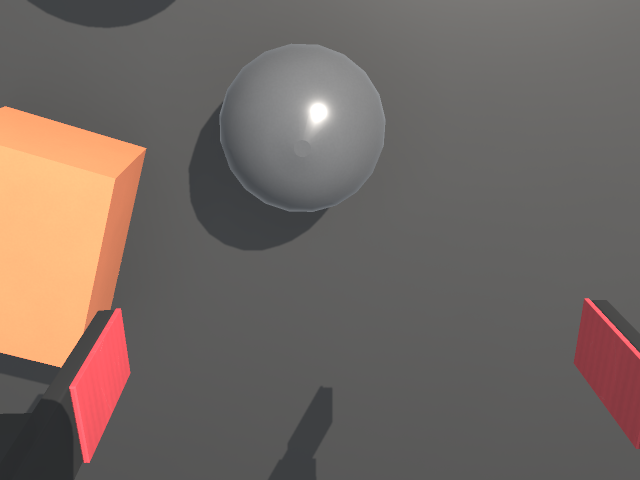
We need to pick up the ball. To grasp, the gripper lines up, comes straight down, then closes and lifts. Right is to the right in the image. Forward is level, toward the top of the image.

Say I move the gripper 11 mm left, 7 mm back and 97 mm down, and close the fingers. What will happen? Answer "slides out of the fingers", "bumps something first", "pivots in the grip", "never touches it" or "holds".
slides out of the fingers
